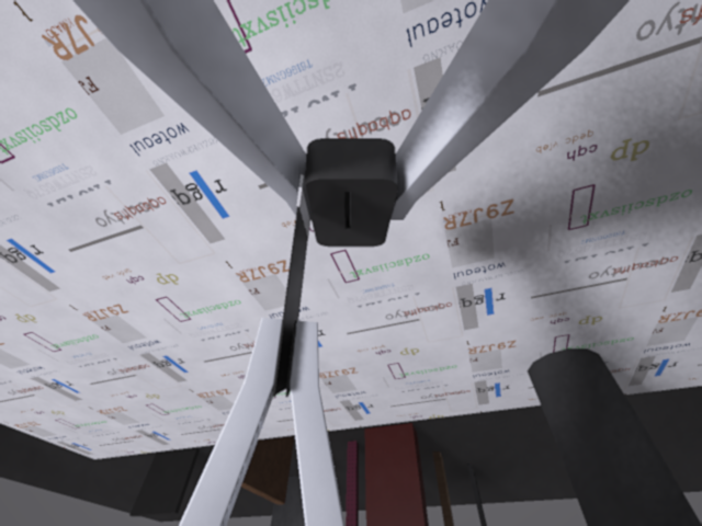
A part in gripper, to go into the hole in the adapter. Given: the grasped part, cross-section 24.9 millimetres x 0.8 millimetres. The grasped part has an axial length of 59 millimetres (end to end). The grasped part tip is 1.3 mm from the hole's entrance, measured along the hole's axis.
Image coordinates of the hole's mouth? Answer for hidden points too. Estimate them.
(347, 212)
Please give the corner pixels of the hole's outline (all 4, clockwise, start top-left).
(344, 192), (350, 192), (350, 229), (345, 229)
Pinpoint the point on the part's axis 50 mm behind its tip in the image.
(287, 354)
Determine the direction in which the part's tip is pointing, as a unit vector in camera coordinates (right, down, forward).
[0.07, -0.96, 0.28]
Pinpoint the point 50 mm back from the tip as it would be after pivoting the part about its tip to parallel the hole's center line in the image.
(297, 354)
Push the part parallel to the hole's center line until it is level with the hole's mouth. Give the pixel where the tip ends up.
(307, 192)
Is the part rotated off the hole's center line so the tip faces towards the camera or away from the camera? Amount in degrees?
Towards, 5 degrees
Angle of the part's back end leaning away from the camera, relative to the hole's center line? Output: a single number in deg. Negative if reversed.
5
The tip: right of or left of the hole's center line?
Left
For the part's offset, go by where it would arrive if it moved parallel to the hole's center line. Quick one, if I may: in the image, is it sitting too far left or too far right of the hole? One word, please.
left
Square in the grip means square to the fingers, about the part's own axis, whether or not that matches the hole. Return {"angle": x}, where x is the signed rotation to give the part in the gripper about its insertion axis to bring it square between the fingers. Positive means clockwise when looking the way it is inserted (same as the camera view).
{"angle": 7}
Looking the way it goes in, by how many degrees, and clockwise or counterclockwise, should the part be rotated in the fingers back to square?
It should be rotated 7° clockwise back to square.
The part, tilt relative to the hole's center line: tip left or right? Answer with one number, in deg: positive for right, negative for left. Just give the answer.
4
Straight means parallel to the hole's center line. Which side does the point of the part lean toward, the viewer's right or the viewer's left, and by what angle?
The viewer's right, 4°
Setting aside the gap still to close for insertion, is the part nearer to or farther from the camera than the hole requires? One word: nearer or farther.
nearer
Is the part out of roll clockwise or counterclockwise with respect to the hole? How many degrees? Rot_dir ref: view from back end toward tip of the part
Clockwise, 2 degrees
